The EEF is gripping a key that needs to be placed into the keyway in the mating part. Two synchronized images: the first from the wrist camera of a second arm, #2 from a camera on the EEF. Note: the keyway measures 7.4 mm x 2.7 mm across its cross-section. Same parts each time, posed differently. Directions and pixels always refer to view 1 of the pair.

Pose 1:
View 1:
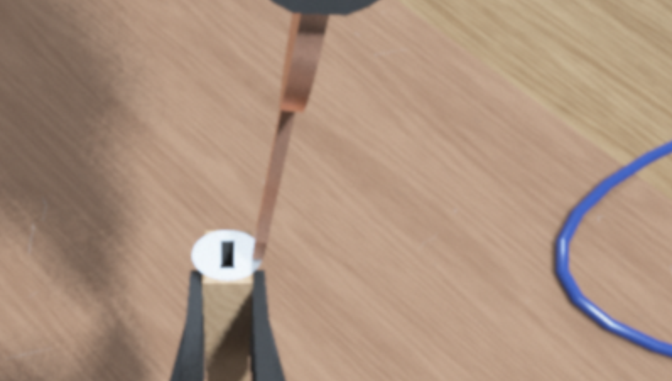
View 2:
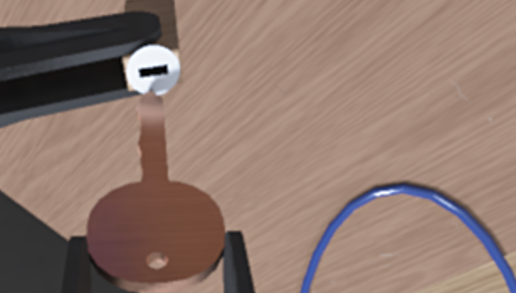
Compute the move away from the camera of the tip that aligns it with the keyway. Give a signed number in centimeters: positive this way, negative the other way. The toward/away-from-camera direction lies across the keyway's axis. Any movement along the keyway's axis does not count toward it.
0.17
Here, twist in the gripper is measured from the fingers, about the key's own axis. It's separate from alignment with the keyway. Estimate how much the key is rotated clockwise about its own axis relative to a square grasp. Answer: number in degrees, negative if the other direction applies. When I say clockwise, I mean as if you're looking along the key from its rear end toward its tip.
0.0

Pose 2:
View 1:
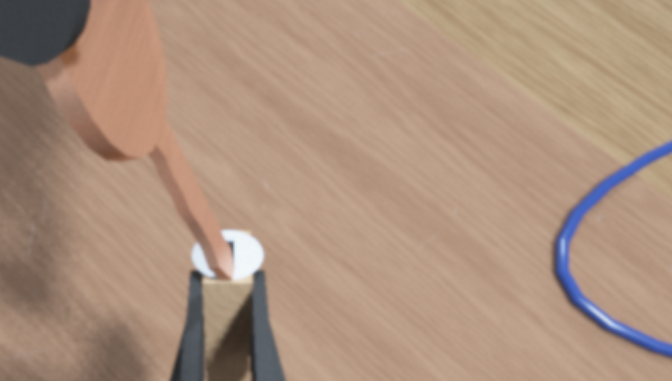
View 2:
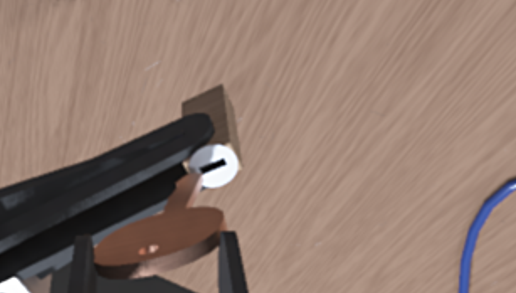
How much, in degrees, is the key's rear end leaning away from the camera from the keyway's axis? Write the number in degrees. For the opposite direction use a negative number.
-2.3
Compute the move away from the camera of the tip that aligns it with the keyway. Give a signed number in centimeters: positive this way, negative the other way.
0.60
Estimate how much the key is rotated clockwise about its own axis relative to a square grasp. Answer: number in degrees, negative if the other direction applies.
-15.3
